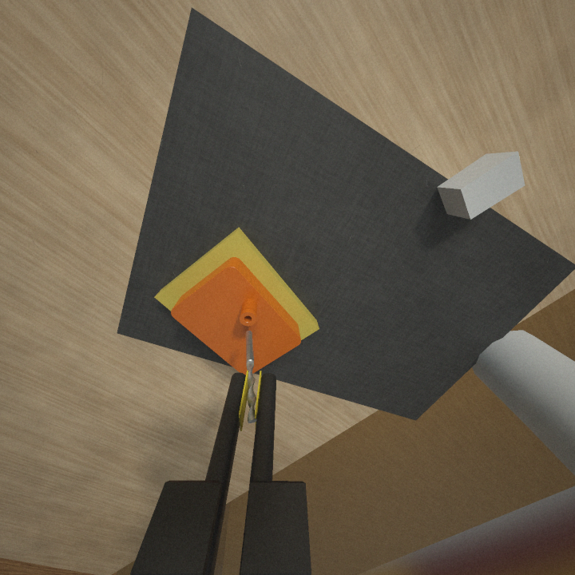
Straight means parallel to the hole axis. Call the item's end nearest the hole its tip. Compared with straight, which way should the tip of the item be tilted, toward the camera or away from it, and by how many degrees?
Toward the camera, 2°
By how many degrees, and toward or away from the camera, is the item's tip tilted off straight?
2 degrees, away from the camera.
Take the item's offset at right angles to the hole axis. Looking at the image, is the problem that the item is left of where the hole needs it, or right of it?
It's right of it.
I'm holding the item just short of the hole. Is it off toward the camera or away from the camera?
It's off away from the camera.
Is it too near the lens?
No
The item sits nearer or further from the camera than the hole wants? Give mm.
Further, 2 mm.
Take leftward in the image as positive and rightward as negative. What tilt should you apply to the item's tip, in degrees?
-5°
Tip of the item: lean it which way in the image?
Right
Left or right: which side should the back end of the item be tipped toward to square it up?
Left
